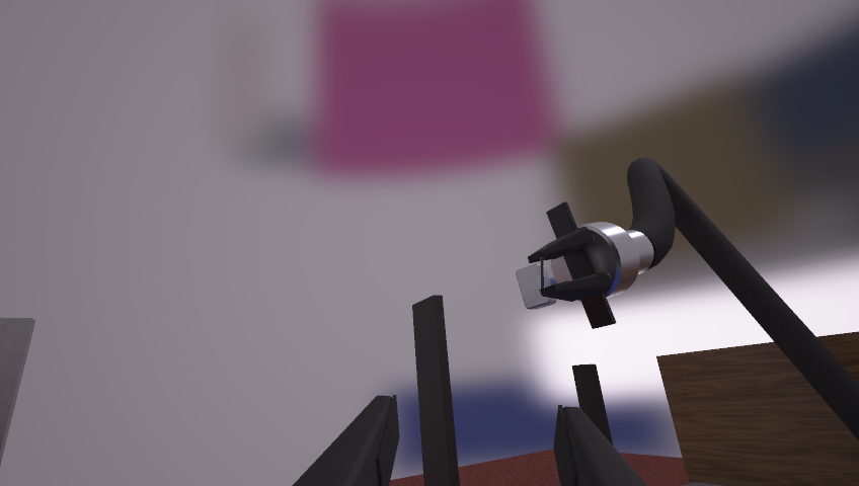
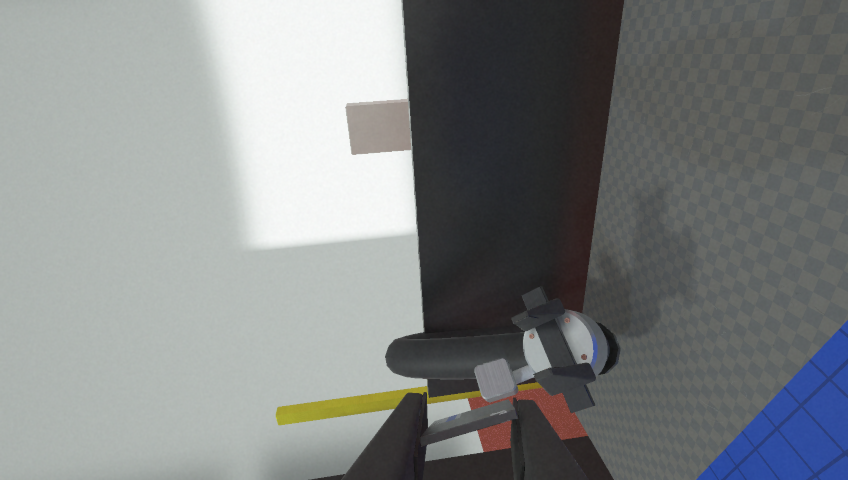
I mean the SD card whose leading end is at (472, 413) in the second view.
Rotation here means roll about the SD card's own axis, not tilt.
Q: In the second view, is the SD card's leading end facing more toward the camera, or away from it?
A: away

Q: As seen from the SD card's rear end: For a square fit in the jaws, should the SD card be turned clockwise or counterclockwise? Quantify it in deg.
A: clockwise, 19 degrees

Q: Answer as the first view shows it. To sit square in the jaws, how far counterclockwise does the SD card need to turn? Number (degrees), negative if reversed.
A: 19

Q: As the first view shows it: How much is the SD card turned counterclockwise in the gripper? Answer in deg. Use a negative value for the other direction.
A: -19

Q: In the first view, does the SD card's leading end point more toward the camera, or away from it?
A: toward

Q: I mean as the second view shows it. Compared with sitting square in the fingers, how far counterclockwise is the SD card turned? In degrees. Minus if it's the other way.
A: 19
